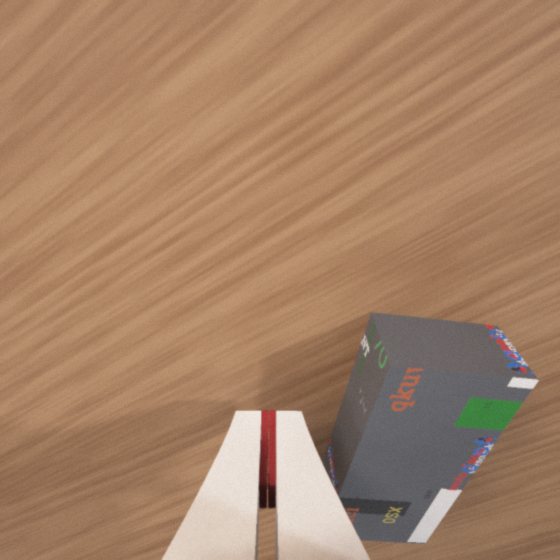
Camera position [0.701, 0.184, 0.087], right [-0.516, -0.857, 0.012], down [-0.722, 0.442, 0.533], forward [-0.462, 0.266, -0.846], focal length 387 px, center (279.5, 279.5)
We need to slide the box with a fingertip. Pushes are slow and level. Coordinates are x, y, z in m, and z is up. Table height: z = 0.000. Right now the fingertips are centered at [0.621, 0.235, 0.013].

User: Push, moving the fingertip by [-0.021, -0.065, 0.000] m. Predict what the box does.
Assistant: It slides, and turns clockwise by about 50° (seen from above).
